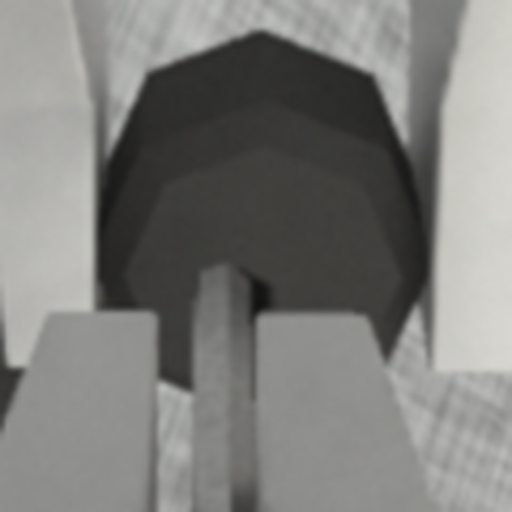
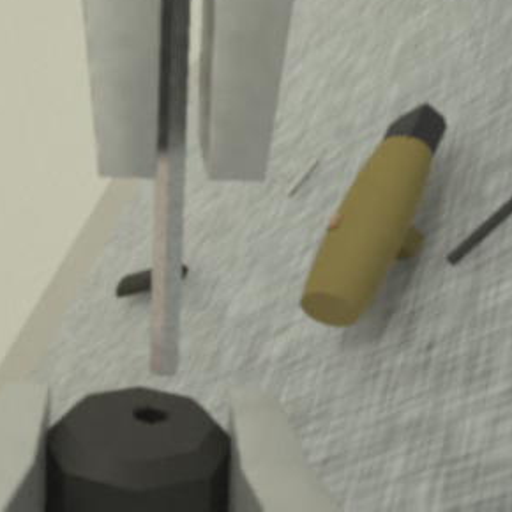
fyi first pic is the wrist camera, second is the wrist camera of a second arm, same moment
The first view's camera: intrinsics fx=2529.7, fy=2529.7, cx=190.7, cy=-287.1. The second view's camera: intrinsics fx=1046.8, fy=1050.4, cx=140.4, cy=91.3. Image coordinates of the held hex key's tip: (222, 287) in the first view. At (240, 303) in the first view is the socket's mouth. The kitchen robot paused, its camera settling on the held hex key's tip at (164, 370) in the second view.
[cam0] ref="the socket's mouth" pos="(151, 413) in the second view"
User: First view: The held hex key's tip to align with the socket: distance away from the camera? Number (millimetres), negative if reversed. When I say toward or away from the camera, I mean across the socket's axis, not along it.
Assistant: 5
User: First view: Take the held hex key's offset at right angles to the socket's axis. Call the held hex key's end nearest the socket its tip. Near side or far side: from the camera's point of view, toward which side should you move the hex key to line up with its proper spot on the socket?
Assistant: Far side
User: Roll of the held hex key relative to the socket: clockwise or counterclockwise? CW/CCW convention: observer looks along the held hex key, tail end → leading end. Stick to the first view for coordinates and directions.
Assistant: clockwise
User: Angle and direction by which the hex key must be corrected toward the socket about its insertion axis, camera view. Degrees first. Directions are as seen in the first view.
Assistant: 10° counterclockwise
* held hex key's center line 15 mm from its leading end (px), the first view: (222, 405)
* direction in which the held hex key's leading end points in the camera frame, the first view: [0.01, -0.21, 0.98]
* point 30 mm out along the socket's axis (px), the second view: (158, 167)
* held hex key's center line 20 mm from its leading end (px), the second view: (169, 198)
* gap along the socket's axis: 8 mm
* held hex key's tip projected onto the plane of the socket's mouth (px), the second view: (162, 434)
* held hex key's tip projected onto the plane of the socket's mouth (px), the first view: (222, 235)
